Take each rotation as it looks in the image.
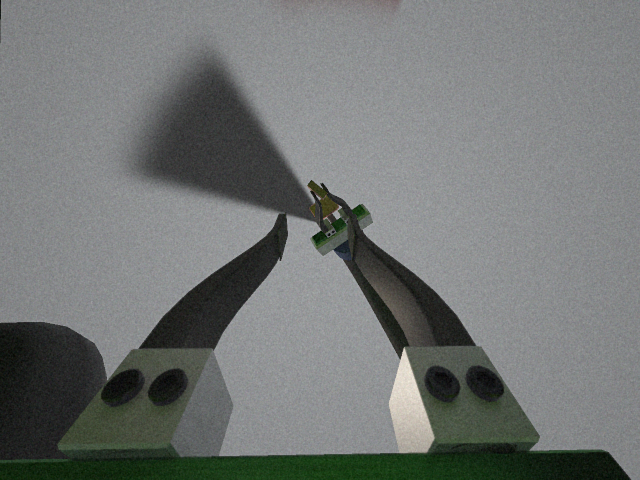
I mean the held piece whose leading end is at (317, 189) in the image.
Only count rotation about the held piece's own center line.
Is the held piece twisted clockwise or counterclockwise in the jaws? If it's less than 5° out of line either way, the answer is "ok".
Counterclockwise
